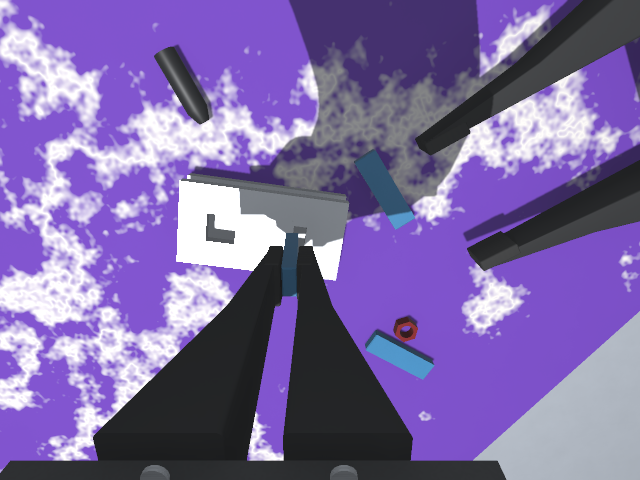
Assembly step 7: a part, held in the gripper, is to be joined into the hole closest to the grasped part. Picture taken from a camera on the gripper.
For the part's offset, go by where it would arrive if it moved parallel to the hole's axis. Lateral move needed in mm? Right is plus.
3 mm
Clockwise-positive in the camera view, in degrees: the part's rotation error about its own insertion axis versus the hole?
-8°
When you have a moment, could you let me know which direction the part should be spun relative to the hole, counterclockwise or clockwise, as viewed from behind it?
Clockwise
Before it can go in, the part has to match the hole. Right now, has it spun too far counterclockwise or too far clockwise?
counterclockwise
